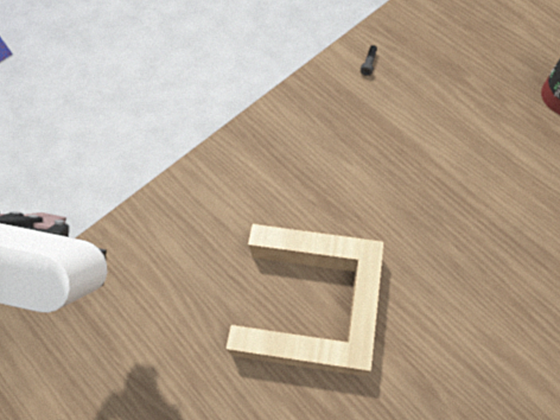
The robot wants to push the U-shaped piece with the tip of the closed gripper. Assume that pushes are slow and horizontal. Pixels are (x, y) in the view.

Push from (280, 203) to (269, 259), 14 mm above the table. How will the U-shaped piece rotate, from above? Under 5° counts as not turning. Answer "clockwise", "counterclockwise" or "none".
counterclockwise
